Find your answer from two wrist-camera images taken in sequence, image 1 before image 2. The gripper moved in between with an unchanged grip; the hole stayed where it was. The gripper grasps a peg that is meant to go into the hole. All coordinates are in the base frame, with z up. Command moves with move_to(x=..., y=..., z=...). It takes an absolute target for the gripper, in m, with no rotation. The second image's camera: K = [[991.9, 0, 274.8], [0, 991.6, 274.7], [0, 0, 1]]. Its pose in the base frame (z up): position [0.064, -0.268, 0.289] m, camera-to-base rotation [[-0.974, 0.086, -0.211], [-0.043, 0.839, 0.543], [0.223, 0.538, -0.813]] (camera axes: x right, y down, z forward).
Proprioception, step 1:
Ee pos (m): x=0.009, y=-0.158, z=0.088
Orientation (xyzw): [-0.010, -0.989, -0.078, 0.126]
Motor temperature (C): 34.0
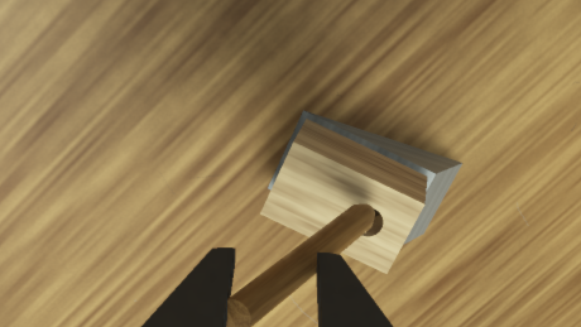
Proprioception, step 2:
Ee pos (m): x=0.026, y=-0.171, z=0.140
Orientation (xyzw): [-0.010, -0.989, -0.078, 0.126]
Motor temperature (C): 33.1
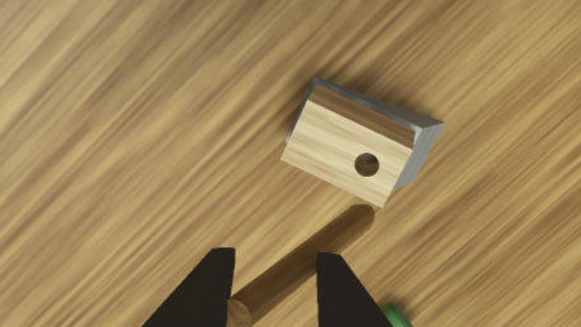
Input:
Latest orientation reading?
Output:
[-0.010, -0.989, -0.078, 0.126]

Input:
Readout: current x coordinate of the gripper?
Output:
0.026 m

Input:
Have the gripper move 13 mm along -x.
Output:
move_to(x=0.013, y=-0.171, z=0.140)

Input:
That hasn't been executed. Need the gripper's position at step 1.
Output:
x=0.009, y=-0.158, z=0.088
